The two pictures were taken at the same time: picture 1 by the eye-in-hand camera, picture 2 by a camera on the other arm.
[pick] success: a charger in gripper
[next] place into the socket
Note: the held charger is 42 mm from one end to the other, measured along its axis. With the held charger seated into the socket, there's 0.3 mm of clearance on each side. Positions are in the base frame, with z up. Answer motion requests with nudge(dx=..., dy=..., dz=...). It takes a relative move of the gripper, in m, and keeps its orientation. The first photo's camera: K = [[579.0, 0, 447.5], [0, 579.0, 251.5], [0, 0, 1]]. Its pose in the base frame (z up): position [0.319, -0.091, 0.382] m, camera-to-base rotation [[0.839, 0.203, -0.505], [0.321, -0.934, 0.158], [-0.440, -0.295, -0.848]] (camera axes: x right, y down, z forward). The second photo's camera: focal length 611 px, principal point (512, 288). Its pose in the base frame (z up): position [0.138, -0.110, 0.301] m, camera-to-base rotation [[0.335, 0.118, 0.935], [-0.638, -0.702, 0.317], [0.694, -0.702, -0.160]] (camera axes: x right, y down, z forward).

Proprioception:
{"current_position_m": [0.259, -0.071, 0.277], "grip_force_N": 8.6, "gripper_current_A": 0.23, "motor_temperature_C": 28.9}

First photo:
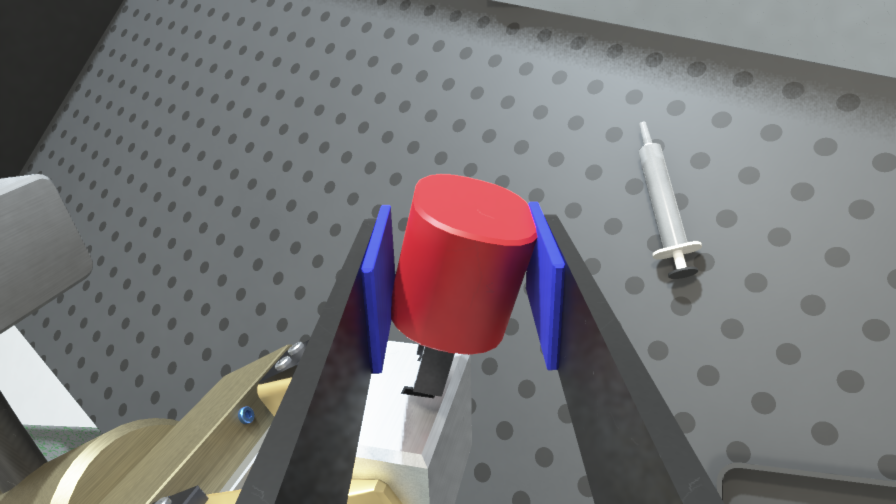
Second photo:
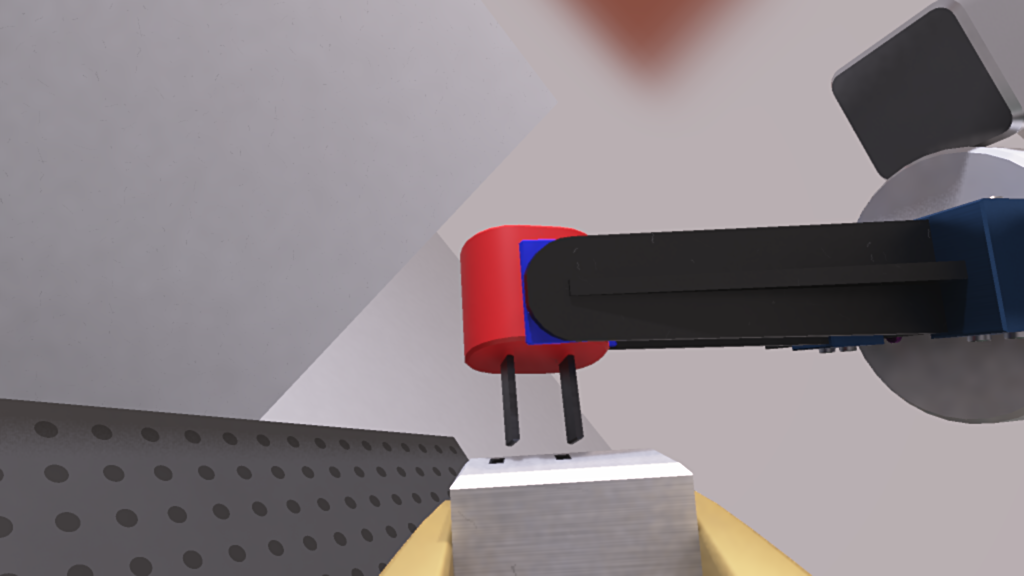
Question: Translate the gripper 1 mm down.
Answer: nudge(dx=0.000, dy=0.000, dz=-0.001)
